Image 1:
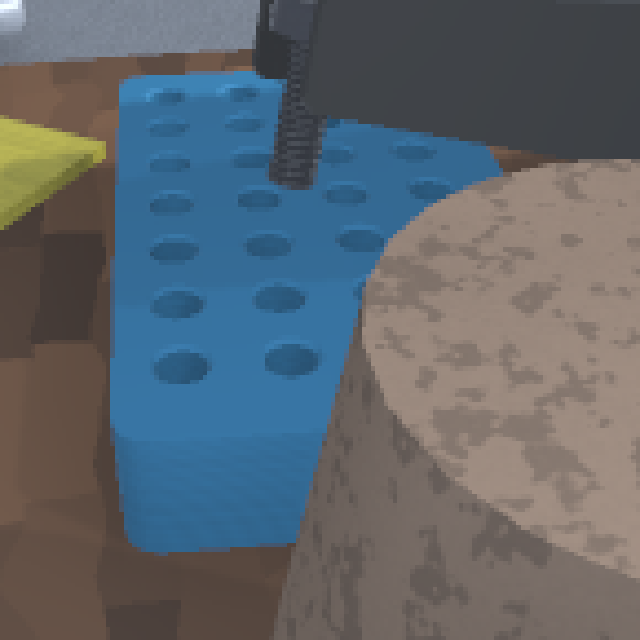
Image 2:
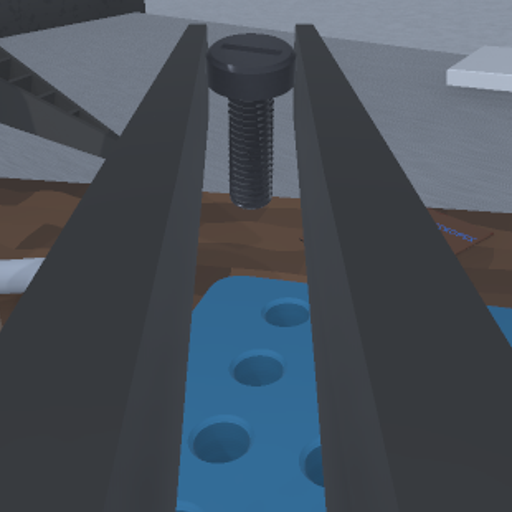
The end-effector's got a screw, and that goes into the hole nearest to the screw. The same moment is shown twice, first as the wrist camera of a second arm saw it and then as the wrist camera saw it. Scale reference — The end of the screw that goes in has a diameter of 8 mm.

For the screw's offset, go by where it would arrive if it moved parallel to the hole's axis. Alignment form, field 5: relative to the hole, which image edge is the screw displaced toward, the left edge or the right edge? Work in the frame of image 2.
Right edge

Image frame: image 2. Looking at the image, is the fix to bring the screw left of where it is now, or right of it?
The fix is to bring it left.

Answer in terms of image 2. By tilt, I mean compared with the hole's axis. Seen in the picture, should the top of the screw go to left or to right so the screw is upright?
left

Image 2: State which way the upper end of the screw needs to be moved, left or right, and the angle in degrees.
Left, 3.1 degrees

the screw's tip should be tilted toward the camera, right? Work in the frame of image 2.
yes
